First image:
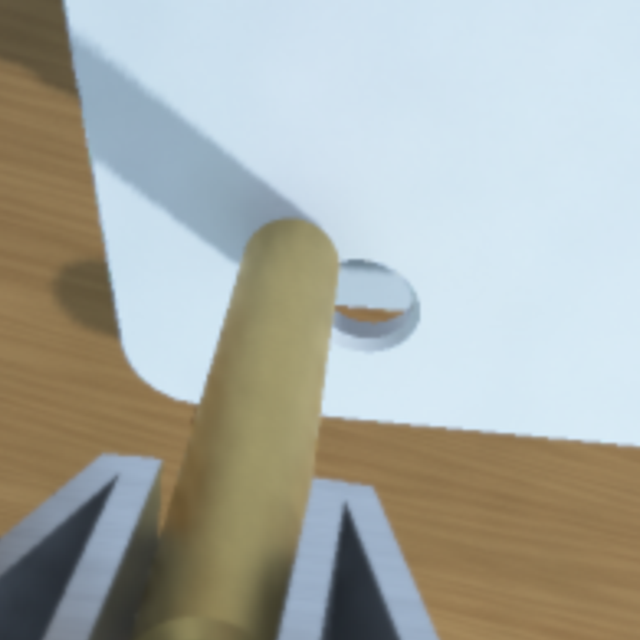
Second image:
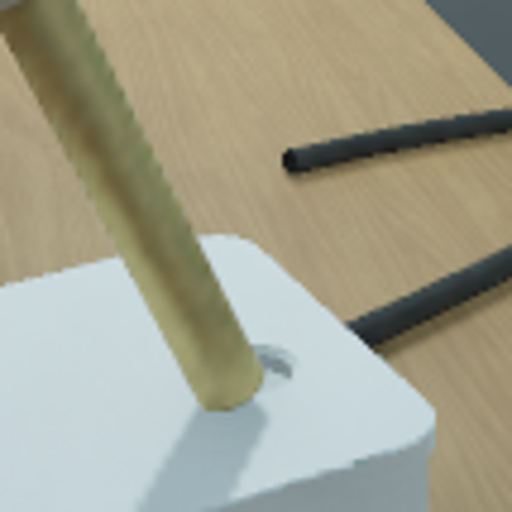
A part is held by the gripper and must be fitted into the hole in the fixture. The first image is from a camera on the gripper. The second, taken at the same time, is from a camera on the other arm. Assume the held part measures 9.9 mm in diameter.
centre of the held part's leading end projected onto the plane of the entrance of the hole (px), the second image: (234, 402)
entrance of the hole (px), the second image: (255, 367)

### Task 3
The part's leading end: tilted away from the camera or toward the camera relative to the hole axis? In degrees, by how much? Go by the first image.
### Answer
away, 20.1°

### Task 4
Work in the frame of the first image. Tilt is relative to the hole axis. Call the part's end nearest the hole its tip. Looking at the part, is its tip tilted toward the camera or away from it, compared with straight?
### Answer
away
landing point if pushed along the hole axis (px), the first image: (294, 253)

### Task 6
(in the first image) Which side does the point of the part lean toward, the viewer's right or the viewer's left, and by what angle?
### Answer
The viewer's left, 2.6°

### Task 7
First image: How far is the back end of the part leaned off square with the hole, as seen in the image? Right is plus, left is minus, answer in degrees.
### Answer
2.6°
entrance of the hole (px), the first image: (360, 306)
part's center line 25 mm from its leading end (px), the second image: (156, 242)
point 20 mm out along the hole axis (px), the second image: (247, 240)
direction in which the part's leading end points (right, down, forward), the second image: [0.37, 0.81, 0.46]
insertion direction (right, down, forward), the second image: [0.03, 0.88, 0.47]
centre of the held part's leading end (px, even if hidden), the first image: (291, 261)

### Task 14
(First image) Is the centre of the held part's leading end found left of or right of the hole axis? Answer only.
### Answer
left
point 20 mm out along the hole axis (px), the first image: (326, 436)

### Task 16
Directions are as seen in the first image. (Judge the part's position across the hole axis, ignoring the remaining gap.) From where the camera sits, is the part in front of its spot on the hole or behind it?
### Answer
in front

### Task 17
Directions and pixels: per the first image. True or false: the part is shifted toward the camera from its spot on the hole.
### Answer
True
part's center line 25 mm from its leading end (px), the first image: (272, 355)
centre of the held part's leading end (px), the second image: (234, 393)
